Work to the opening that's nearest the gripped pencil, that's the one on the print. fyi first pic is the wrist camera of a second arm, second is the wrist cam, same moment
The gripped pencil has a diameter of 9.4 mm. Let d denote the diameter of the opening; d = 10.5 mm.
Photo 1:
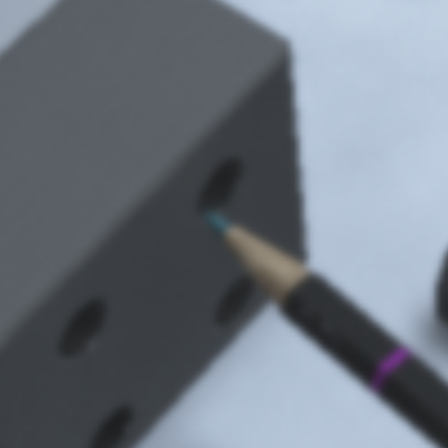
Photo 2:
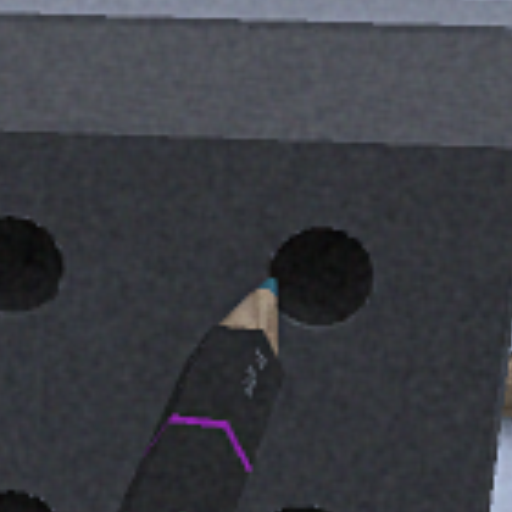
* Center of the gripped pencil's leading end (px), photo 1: (206, 215)
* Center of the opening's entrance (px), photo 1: (220, 189)
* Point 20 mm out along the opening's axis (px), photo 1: (324, 255)
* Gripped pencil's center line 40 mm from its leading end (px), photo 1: (395, 374)
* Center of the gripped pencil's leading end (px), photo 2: (271, 281)
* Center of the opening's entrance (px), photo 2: (320, 279)
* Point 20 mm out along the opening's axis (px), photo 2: (318, 364)
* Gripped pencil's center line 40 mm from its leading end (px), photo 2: (195, 464)
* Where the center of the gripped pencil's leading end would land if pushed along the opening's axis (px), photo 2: (271, 276)
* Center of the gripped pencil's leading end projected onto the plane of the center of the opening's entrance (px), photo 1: (199, 210)
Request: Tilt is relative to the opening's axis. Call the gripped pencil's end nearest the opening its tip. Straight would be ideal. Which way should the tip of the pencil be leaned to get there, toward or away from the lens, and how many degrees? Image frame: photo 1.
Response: Toward the lens, 3°
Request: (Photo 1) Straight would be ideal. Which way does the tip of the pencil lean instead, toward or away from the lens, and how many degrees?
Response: Away from the lens, 3°
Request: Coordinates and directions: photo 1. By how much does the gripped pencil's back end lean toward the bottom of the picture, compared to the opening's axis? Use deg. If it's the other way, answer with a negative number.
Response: 7
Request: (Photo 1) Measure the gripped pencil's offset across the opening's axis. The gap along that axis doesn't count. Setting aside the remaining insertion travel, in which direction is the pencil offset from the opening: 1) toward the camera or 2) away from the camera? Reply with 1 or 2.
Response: 1
